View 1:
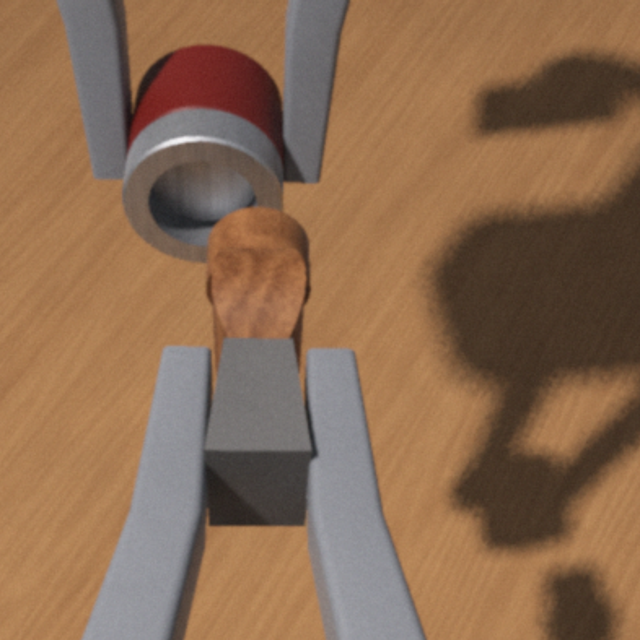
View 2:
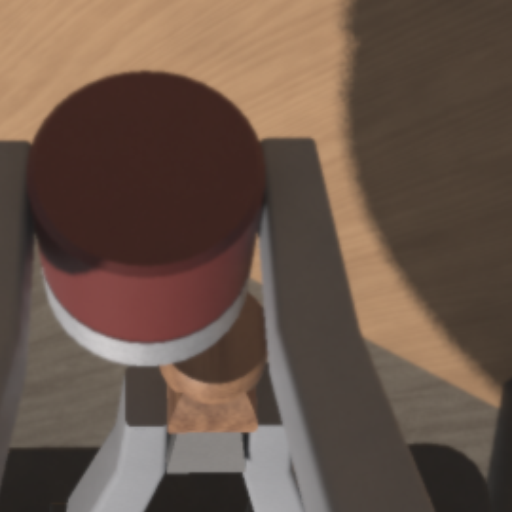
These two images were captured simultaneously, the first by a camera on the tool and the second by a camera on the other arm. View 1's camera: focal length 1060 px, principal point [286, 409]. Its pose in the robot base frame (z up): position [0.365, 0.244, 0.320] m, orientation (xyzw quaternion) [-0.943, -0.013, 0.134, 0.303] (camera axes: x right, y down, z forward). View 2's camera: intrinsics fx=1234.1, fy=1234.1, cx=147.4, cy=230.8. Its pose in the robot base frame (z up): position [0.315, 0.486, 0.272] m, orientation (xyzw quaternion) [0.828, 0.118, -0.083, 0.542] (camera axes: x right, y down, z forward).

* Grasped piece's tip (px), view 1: [258, 242]
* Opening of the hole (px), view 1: [202, 205]
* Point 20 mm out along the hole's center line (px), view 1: [196, 302]
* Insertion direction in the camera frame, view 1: [-0.01, -0.77, 0.63]
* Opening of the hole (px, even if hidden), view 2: [147, 271]
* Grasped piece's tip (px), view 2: [214, 331]
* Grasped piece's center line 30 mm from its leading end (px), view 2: [206, 399]
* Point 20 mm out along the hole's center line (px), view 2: [147, 338]
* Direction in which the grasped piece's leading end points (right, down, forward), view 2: [-0.01, -0.40, -0.92]
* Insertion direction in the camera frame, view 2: [0.00, -0.46, -0.89]
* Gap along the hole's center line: 11.1 mm
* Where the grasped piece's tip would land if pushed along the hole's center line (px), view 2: [219, 294]
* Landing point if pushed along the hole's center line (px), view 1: [259, 190]
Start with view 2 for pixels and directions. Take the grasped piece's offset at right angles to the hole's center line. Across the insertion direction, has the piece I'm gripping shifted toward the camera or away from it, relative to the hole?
It has shifted toward the camera.
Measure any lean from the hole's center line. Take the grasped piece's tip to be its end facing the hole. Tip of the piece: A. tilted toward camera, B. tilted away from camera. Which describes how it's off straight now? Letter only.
A
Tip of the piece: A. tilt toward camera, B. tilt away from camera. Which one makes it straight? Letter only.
B
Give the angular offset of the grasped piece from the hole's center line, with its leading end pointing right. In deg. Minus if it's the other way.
0
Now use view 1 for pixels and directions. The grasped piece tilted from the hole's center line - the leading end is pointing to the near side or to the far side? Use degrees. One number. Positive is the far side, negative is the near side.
-4
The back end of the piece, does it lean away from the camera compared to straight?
Yes
